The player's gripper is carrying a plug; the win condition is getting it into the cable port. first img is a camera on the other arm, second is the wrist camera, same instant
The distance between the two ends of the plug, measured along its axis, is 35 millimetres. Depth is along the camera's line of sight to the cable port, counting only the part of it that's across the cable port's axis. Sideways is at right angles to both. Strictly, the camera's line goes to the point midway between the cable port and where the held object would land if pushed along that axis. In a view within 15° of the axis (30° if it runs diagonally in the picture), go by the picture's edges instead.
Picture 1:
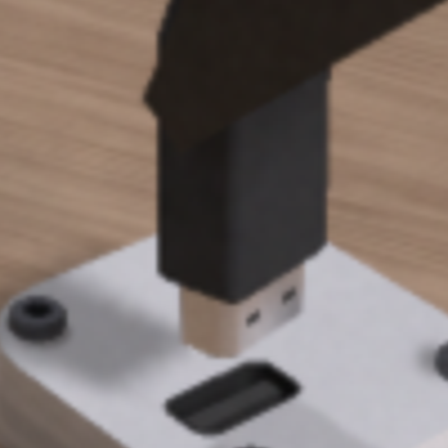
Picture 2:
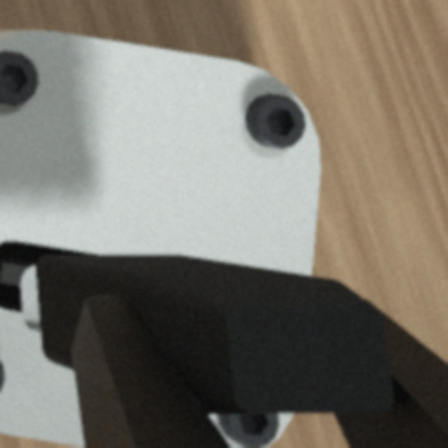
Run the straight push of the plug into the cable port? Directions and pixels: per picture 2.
No. Tilt the plug's tail end 5° toward the bottom of the picture, pivoting on its leading end. Roll it 9° clockwise, as seen from its tail end. Then push it straight in.
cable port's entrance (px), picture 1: [233, 397]
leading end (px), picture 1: [241, 325]
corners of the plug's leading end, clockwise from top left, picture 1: [170, 342], [255, 288], [311, 309], [227, 364]
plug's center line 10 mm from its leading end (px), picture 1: [243, 222]
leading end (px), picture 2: [86, 299]
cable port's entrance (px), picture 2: [53, 282]
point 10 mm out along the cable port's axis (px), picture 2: [96, 304]
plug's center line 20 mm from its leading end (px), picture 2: [195, 328]
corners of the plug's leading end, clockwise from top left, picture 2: [18, 265], [147, 264], [154, 334], [24, 335]
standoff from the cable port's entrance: 7.4 mm
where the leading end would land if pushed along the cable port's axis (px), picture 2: [54, 283]
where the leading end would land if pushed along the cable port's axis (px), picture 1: [235, 397]
